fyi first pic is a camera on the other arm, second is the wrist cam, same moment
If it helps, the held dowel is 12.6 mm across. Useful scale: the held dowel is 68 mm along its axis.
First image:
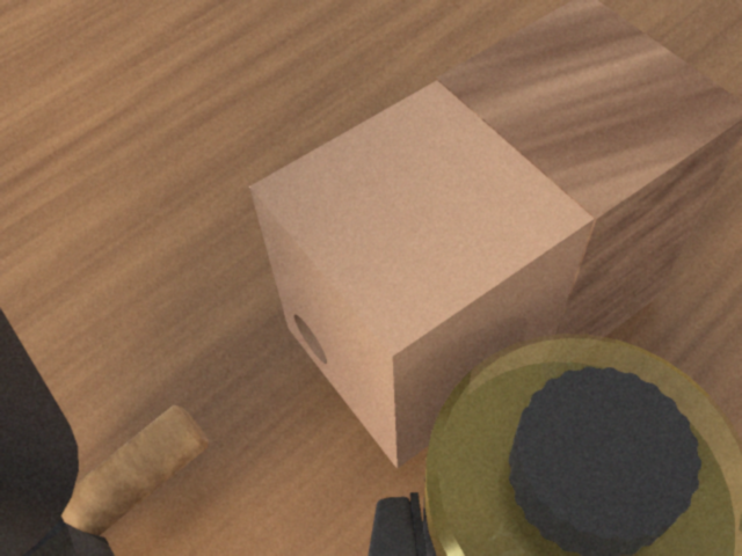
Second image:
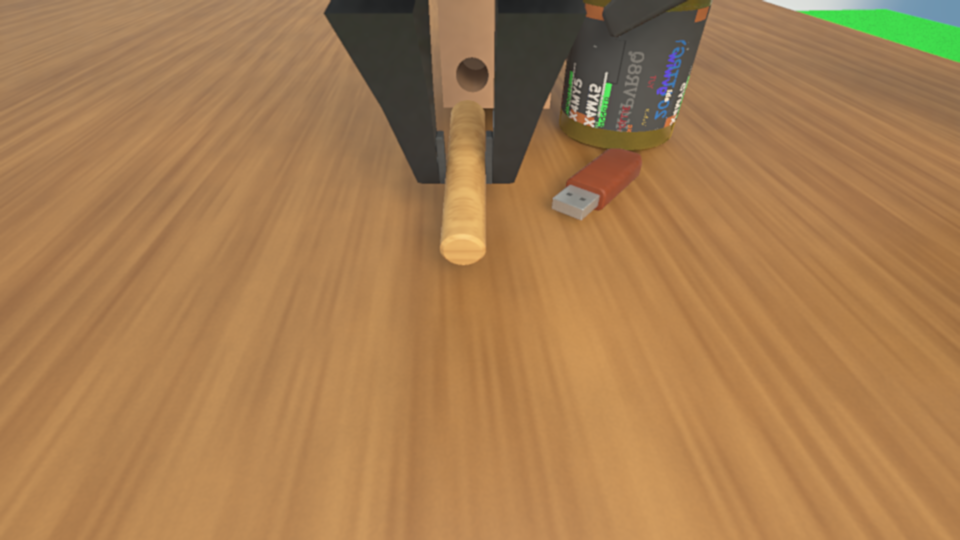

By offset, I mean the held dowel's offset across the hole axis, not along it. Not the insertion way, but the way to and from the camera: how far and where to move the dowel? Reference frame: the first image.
3.8 mm closer to the camera

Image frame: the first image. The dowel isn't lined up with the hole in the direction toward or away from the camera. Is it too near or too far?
Too far

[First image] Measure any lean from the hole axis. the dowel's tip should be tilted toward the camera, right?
no

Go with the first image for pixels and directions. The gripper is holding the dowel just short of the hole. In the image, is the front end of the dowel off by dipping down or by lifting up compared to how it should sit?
up

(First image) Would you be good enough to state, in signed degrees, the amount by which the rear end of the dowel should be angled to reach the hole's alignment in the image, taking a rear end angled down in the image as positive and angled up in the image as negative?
-6°

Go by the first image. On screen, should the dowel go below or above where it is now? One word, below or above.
above

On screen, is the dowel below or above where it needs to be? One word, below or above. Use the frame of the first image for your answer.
below

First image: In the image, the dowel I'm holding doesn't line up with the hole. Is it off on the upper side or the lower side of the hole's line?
lower
